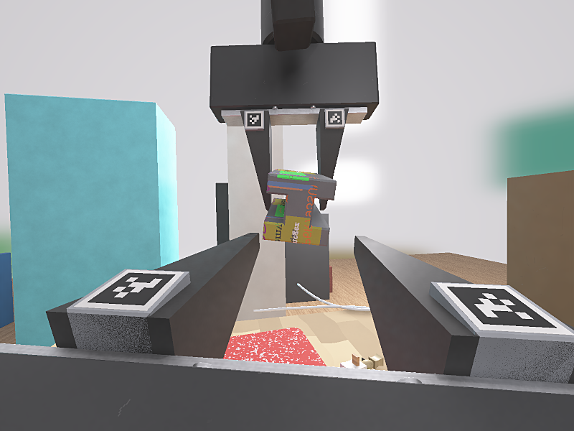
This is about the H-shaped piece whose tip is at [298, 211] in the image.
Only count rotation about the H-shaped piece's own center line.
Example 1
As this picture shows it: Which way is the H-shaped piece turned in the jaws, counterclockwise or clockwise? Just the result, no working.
clockwise
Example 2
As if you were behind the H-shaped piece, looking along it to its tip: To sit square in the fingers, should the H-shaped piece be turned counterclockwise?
no
